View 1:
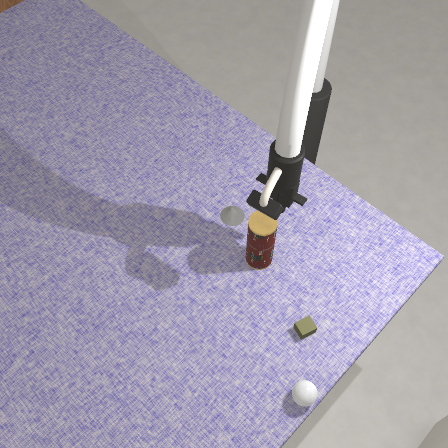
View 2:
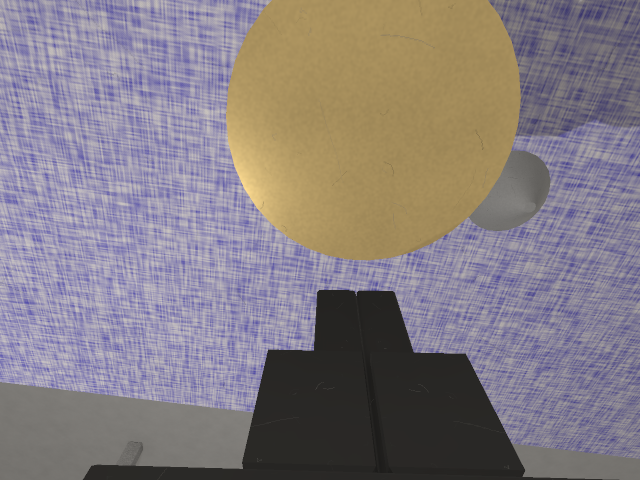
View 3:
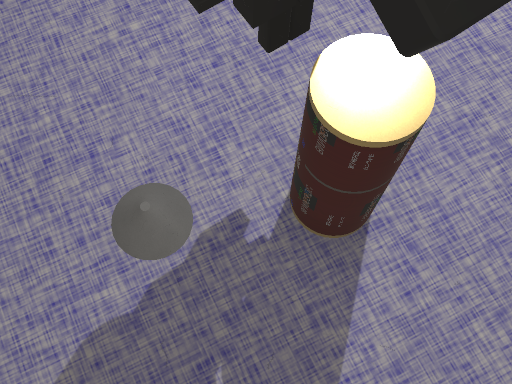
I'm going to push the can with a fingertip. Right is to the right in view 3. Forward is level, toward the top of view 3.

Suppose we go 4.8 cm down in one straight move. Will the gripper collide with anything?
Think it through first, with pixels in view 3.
Path of the gripper's tip: [284, 35] to [279, 86]
Height above the table: 10.5 cm to 5.7 cm
Nothing is in the way.
Answer: No
